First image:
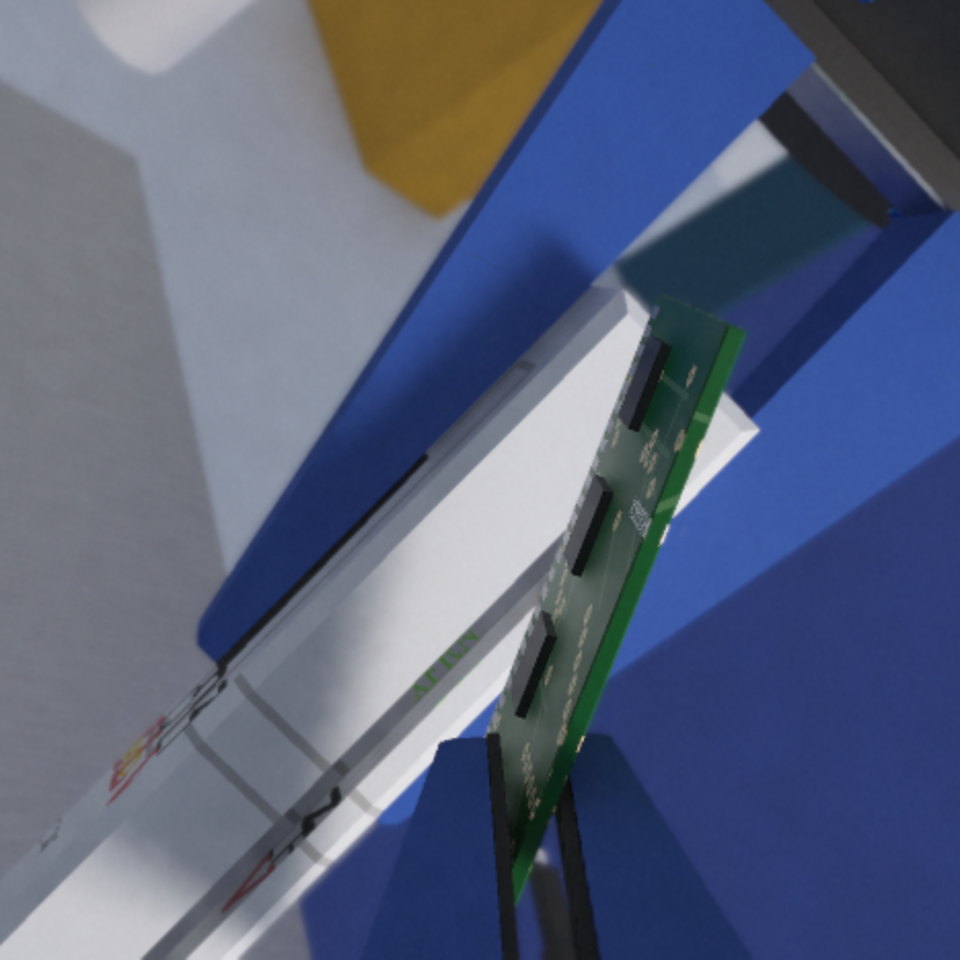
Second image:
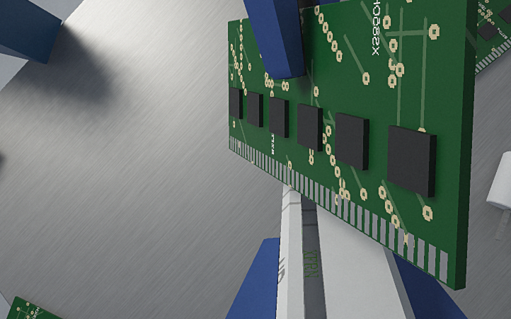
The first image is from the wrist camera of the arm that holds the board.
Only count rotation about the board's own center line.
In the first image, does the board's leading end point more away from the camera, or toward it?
Away

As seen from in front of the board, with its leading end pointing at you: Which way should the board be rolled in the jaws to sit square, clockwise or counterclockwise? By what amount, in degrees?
Clockwise, 24°

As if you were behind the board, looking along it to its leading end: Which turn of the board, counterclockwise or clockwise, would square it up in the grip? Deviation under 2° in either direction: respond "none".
Counterclockwise

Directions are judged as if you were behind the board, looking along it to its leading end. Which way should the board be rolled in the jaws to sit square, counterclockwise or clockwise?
Counterclockwise

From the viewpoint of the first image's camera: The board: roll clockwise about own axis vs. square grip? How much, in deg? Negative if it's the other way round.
24
